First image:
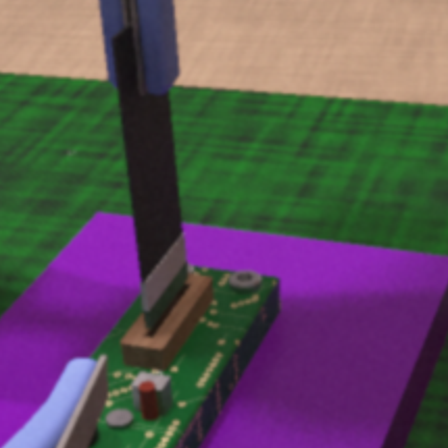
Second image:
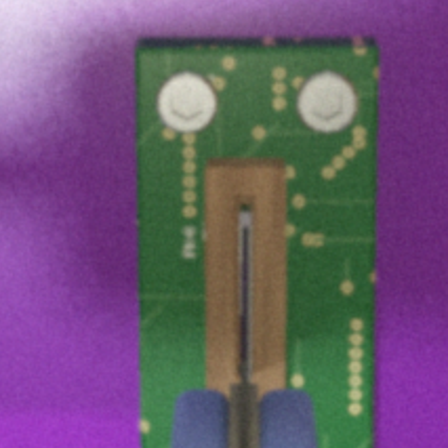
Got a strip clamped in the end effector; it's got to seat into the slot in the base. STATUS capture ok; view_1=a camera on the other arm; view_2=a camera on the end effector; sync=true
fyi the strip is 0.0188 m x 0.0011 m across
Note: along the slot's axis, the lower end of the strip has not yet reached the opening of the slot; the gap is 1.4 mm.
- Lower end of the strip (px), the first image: (167, 302)
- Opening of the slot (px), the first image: (168, 308)
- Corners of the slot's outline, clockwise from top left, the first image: (182, 282), (191, 283), (152, 337), (143, 335)
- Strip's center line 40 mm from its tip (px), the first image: (146, 107)
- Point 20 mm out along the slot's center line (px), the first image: (158, 216)
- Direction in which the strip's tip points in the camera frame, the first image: [0.04, 0.84, 0.54]
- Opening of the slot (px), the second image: (245, 288)
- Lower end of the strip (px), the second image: (245, 291)
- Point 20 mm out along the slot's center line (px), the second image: (245, 342)
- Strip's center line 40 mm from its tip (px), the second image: (244, 411)
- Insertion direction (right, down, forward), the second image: [0.00, -0.27, 0.96]
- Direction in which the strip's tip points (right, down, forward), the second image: [0.00, -0.27, 0.96]
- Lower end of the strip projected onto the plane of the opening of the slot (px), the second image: (245, 288)
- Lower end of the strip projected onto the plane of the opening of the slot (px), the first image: (168, 308)
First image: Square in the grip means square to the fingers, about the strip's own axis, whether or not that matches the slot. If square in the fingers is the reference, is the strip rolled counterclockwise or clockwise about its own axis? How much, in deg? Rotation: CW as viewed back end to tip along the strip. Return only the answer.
0 degrees
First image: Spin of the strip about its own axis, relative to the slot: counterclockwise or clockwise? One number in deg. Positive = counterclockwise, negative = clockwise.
0
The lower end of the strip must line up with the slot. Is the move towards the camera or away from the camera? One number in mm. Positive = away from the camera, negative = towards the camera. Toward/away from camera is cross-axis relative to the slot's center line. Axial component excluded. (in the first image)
0.0
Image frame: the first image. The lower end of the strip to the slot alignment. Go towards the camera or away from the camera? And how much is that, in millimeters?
0.0 mm
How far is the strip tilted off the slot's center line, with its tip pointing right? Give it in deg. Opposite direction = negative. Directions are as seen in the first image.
0
